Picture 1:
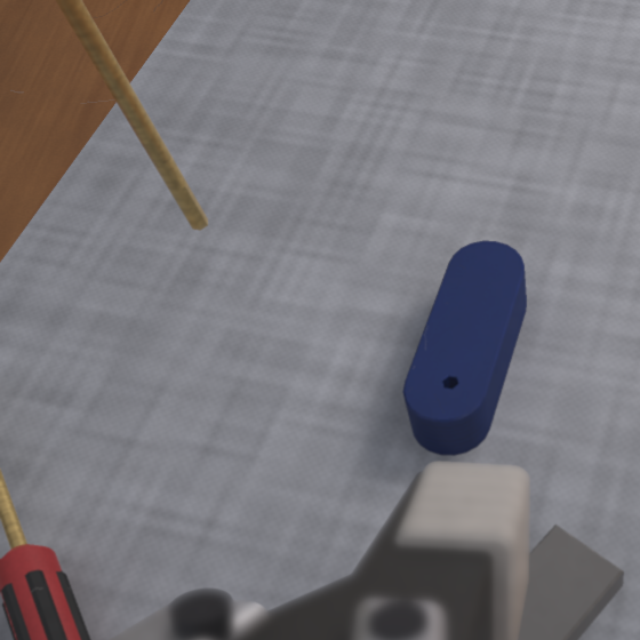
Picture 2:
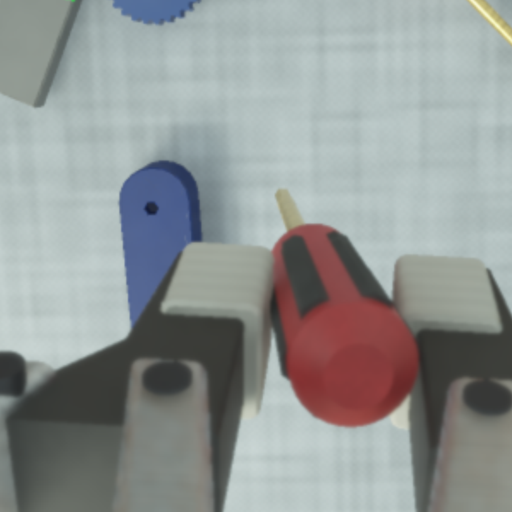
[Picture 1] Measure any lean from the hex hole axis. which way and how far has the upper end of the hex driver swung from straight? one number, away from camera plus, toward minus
+4°
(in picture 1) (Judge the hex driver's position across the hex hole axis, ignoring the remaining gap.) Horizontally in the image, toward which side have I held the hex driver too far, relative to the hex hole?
The left.
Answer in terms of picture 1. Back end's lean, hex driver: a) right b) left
b
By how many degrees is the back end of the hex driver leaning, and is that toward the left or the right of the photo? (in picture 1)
7°, toward the left.
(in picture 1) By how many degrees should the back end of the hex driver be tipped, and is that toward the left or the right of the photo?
7°, toward the right.
